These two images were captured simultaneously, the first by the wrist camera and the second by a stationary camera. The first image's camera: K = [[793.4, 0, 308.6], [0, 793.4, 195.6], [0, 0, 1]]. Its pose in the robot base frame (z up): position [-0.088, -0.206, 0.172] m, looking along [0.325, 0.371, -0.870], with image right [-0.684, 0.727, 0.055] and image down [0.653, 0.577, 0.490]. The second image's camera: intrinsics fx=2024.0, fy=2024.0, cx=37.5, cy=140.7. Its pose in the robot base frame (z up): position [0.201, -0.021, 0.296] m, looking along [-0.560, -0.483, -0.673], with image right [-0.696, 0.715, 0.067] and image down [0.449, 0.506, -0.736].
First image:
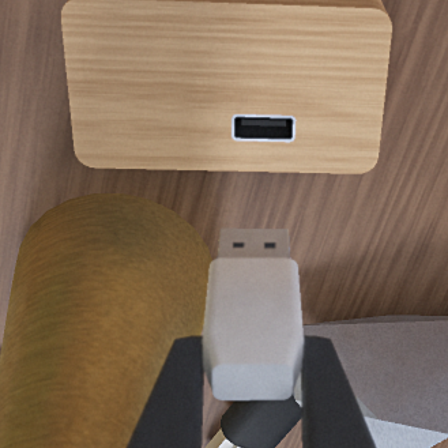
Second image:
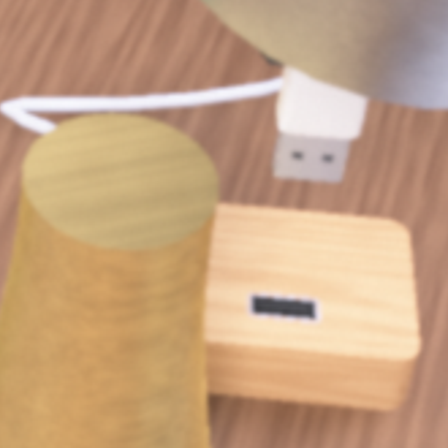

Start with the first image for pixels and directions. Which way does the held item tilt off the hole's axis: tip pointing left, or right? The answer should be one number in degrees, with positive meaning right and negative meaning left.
0.0
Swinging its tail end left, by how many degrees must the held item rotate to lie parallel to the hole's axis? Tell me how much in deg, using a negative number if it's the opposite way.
0.0
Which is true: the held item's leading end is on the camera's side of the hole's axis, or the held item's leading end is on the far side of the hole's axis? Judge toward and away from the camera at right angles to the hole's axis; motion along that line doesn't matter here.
far side
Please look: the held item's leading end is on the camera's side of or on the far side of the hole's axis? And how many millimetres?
far side, 3.6 mm
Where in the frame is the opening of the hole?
(263, 128)
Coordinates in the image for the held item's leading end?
(254, 238)
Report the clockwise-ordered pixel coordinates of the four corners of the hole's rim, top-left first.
(234, 116), (293, 117), (292, 139), (234, 138)
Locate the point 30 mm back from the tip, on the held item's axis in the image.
(253, 349)
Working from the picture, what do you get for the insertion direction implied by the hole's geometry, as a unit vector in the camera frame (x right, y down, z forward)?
[-0.05, -0.49, 0.87]
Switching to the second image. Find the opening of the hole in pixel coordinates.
(283, 307)
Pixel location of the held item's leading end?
(306, 171)
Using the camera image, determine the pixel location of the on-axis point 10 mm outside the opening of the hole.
(291, 271)
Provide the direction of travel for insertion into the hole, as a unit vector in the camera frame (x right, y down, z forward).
[-0.07, 0.74, 0.67]
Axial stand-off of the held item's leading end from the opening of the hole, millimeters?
39.0 mm
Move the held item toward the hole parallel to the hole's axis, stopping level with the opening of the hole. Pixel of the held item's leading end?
(274, 320)
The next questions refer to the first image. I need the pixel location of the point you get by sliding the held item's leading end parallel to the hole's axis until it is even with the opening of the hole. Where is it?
(255, 143)
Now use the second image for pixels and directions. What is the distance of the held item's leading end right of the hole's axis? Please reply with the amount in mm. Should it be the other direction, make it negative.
-1.1
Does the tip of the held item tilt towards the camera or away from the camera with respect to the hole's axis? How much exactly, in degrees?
towards, 0.5°
